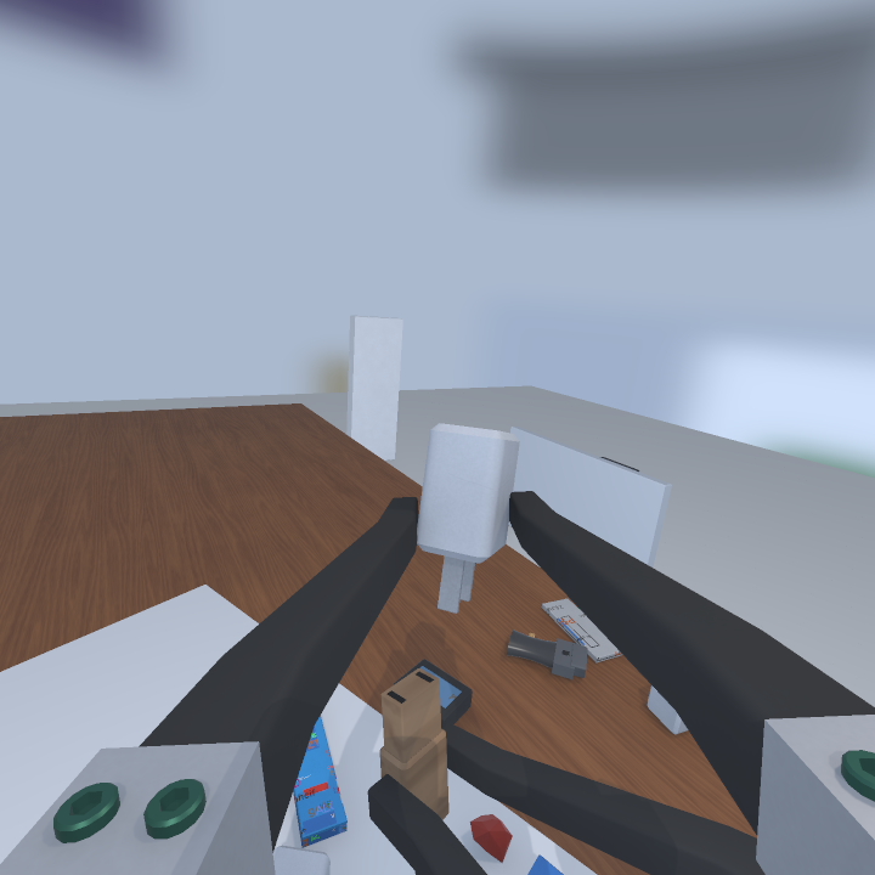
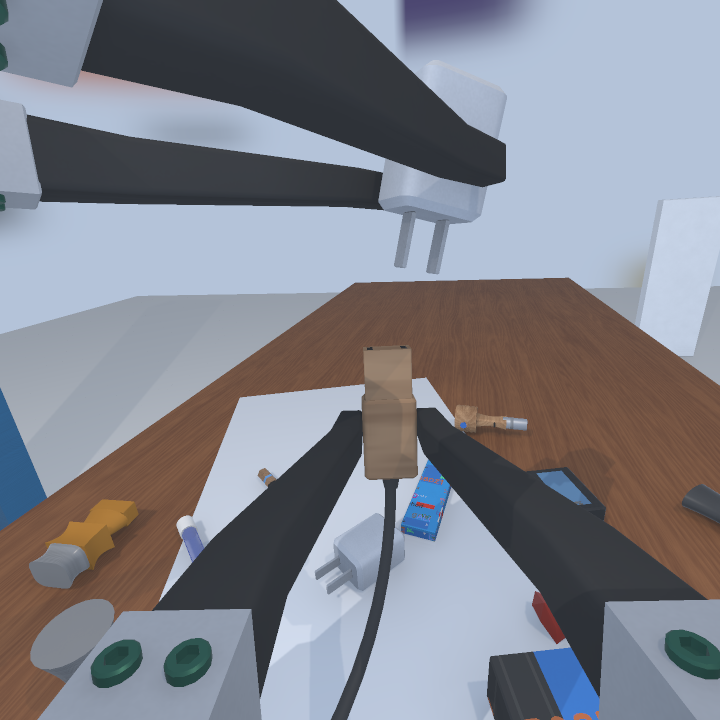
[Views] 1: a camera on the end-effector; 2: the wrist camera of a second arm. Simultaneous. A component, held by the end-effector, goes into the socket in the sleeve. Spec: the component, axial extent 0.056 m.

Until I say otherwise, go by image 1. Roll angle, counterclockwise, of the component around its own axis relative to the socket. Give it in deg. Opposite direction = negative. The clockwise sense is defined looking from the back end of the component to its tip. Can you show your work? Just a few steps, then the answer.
Across its tip, its midline runs from (444, 602) to (463, 607)
Matched to the socket, that would run from (446, 601) to (462, 608)
So it's rolled about 21° counterclockwise
Final answer: +21
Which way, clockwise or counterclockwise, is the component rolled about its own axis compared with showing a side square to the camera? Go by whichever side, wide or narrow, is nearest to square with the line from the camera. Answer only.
Clockwise
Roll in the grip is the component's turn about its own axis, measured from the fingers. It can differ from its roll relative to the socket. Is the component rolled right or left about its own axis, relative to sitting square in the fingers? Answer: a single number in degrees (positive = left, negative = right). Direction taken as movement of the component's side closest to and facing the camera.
+20
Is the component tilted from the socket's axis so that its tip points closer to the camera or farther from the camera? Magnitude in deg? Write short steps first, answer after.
If it were straight, the component would be seen about 63° from end-on
It's seen about 70° from end-on
Its back end leans 70 - 63 = 7° farther from the camera, so its tip points closer to the camera
Final answer: Closer, 7°
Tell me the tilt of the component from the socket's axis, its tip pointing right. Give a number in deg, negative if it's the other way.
-10
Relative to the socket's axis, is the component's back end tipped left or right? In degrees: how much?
Right, 10°
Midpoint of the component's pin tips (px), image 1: (454, 604)
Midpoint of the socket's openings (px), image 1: (410, 686)
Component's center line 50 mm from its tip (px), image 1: (475, 447)
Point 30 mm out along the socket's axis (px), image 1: (406, 599)
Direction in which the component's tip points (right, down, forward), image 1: [-0.13, 0.99, 0.01]
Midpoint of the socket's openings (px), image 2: (386, 347)
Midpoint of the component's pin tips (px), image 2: (416, 270)
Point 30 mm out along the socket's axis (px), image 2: (383, 266)
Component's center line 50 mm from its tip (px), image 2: (447, 107)
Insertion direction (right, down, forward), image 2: [0.04, 0.98, 0.18]
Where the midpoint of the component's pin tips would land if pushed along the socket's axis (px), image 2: (417, 351)
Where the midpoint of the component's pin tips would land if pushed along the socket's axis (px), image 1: (457, 684)
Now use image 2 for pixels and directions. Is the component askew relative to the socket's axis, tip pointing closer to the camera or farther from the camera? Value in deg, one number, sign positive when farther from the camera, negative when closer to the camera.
+1
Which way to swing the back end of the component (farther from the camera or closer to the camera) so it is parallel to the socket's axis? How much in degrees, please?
Farther, 1°
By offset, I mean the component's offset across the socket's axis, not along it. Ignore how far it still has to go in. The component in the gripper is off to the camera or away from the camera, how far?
To the camera, 9.9 mm.
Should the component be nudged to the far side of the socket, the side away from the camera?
Yes
